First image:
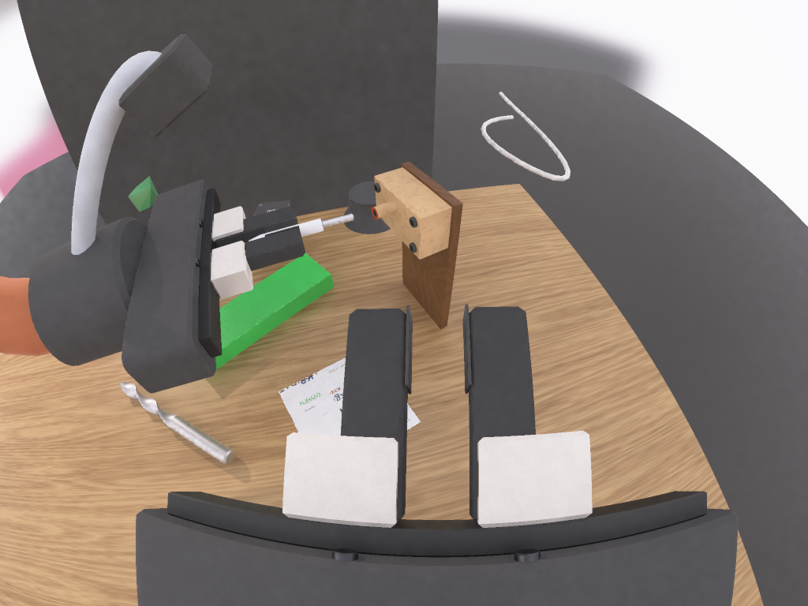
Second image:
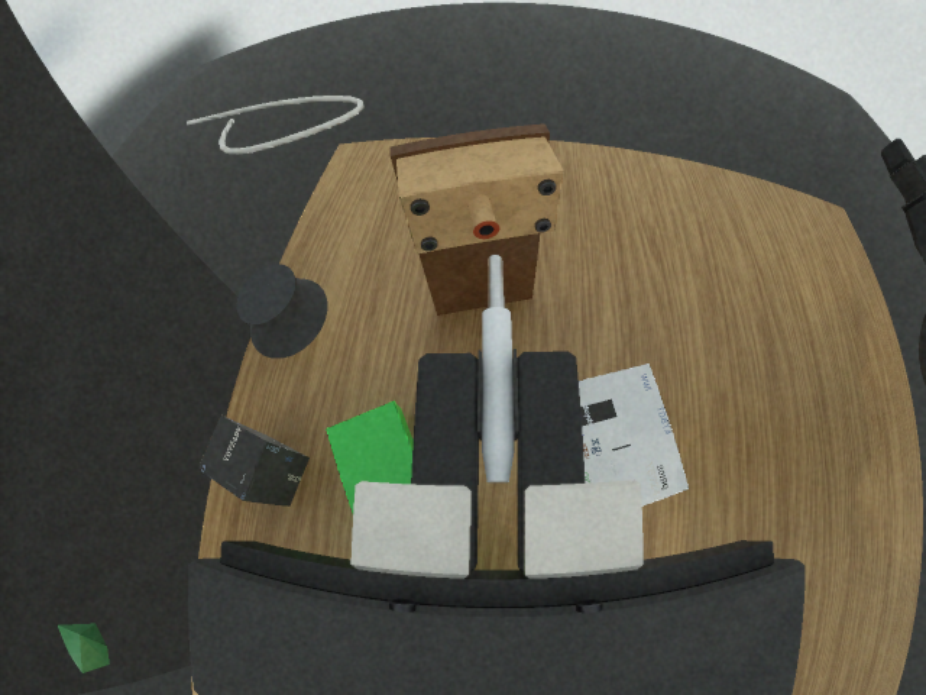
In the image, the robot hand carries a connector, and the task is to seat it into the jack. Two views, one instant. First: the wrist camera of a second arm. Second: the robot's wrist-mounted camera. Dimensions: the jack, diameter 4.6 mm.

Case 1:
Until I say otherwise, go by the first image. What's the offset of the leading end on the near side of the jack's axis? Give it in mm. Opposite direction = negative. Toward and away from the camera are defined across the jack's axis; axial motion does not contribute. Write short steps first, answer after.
The first image: leading end at [353, 216], jack at [374, 213]
The second image: leading end at [495, 257], jack at [486, 230]
Let g be the gap along the axis, d the offset away from the first image's camera, and s the offset downward in the first image
s ≈ -2.2 mm
In the first image it looks 11.8 mm out along the axis: 0.94 g + 0.35 d = 11.8
In the second image it looks 0.3 mm across the axis (right is positive): -0.86 d + 0.51 s = 0.3
Solving: g = 13.2 mm, d = -1.7 mm
=> +1.7

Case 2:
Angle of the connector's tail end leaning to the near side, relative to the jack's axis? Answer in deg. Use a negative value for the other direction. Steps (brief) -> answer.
If it were straight, the connector would be seen about 73° from end-on
It's seen about 81° from end-on
Its tail end leans 81 - 73 = 8° to the far side, so its leading end points to the near side
=> -8

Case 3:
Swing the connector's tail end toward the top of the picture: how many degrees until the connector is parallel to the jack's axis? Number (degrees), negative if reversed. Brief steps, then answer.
Leading end at [353, 216]
20 mm back along its center line: [318, 225]
If it were straight, that would be at [320, 229]
The difference has a component of 4.1 px toward the top of the picture
At about 1.82 px/mm, that's 4.1 / 1.82 = 2.3 mm
Its tail end leans asin(2.3 / 20) = 7° that way, so its leading end points toward the bottom of the picture
=> -7

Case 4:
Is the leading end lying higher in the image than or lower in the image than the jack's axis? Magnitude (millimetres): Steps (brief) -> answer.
Leading end at [353, 216], jack at [374, 213]
Gap along the axis ≈ 13.2 mm
Pushed straight in, it lands at [374, 209]
Its miss has a component of 3.9 px toward the top of the picture
Scale that way ≈ 1.75 px/mm
Offset = 3.9 / 1.75 = 2.2 mm
=> Higher, 2.2 mm
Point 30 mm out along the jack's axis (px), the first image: [326, 231]
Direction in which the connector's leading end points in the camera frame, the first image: [0.93, -0.27, 0.23]
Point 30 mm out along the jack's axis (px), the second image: [508, 314]
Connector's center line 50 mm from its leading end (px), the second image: [498, 441]
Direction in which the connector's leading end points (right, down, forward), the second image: [0.02, -0.91, 0.42]
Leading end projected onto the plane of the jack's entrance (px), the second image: [485, 224]
